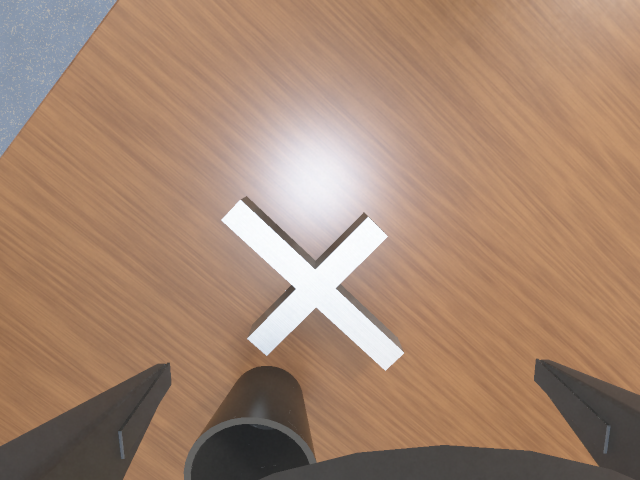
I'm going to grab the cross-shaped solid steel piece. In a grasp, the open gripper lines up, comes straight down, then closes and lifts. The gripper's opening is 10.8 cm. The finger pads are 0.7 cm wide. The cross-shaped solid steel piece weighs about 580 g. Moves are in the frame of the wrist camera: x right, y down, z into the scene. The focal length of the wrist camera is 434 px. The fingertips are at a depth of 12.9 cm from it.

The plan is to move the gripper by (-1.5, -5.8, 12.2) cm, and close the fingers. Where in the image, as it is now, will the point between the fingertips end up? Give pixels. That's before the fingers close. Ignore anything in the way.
(310, 206)

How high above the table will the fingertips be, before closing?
1.1 cm

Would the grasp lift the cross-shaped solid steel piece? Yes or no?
No

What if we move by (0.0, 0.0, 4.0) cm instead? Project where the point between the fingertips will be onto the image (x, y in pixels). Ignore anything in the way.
(345, 340)

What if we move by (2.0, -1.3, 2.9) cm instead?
(402, 311)

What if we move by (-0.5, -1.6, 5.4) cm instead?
(331, 295)

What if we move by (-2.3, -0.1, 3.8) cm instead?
(285, 337)
